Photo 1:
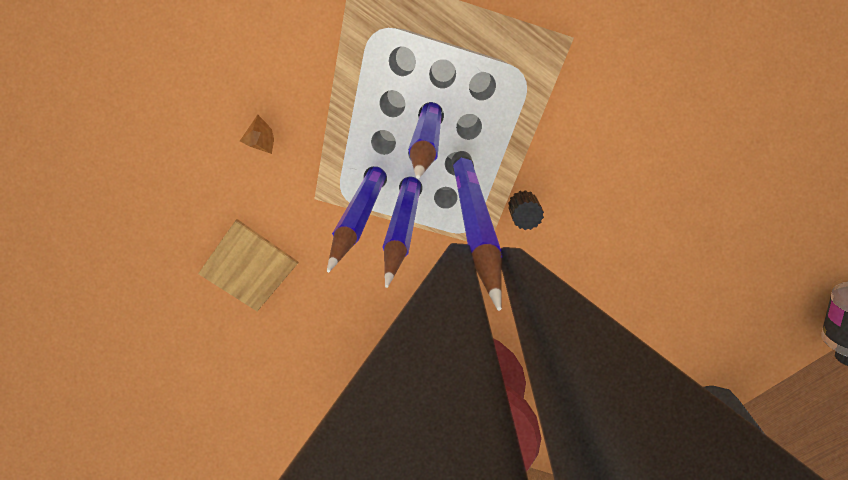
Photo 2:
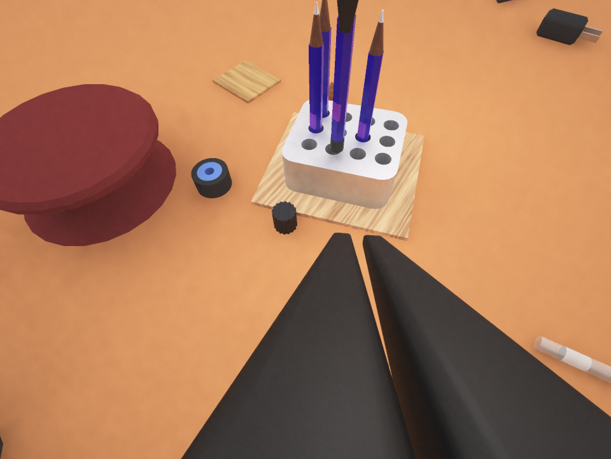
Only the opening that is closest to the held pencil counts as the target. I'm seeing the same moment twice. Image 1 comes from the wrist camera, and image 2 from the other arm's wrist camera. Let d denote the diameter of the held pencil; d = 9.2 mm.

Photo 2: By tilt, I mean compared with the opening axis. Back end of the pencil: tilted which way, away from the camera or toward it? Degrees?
Toward the camera, 3°

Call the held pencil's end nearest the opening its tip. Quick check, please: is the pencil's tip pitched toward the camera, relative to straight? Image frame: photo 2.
No

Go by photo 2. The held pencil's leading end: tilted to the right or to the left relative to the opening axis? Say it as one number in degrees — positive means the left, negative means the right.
0

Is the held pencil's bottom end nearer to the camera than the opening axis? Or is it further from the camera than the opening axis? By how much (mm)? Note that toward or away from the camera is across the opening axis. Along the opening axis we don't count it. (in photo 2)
1.8 mm nearer

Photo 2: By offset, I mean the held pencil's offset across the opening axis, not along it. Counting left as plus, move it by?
2.4 mm

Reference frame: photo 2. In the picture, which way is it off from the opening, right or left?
right
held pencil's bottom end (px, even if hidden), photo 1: (461, 160)
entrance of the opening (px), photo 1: (456, 163)
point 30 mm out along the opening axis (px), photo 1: (458, 186)
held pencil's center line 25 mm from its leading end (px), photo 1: (466, 178)
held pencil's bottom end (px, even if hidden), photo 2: (336, 148)
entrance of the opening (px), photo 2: (333, 148)
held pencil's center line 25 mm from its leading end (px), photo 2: (338, 120)
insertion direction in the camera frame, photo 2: [0.02, 0.54, 0.84]
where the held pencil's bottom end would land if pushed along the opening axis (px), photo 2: (336, 151)
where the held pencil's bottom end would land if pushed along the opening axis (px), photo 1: (461, 159)

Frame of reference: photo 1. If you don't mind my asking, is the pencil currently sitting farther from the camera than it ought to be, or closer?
closer

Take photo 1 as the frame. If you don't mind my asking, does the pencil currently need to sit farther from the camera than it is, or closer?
farther
